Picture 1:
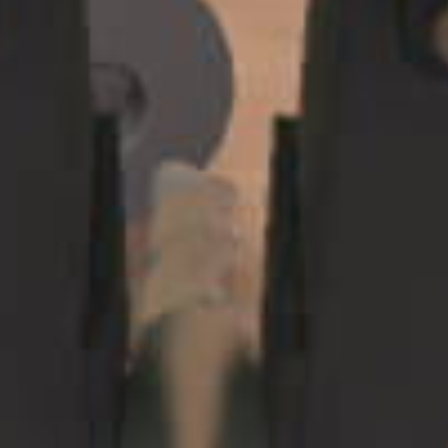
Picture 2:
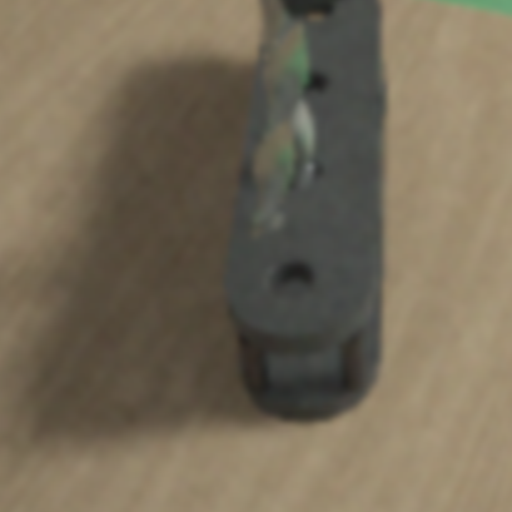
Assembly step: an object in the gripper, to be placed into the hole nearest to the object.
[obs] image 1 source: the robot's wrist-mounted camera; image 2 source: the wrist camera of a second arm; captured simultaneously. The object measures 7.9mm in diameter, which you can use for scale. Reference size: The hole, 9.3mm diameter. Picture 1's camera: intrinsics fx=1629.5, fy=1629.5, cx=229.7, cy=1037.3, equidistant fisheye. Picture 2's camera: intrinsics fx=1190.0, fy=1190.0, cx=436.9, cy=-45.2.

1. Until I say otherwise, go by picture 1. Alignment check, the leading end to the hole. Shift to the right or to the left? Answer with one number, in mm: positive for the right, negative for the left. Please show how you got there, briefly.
Leading end at (195, 188), hole at (100, 111)
Gap along the axis ≈ 20.3 mm
Pushed straight in, it lands at (144, 123)
Its miss has a component of 43.8 px to the right
Scale that way ≈ 9.89 px/mm
Offset = 43.8 / 9.89 = 4.4 mm
So: -4.4
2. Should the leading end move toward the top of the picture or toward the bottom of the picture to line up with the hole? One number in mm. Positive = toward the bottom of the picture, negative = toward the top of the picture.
-1.8
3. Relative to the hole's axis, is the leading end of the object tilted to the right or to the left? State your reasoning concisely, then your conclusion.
Leading end at (195, 188)
50 mm back along its center line: (194, 353)
If it were straight, that would be at (384, 444)
The difference has a component of 184.4 px to the left
At about 15.06 px/mm, that's 184.4 / 15.06 = 12.2 mm
Its back end leans asin(12.2 / 50) = 14° that way, so its leading end points to the right
So: Right
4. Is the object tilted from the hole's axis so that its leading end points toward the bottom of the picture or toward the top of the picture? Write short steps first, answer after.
Leading end at (195, 188)
50 mm back along its center line: (194, 353)
If it were straight, that would be at (384, 444)
The difference has a component of 97.8 px toward the top of the picture
At about 13.49 px/mm, that's 97.8 / 13.49 = 7.2 mm
Its back end leans asin(7.2 / 50) = 8° that way, so its leading end points toward the bottom of the picture
So: Down
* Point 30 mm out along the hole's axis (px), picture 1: (172, 211)
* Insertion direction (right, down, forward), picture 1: [-0.27, -0.74, 0.61]
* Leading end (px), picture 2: (264, 226)
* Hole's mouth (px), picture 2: (289, 278)
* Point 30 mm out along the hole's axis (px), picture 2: (275, 176)
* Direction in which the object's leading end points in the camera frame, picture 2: [-0.16, 0.91, 0.38]
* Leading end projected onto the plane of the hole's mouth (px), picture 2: (275, 294)
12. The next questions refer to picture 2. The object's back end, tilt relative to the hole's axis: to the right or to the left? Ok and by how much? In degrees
13° right
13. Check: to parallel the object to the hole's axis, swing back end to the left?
Yes
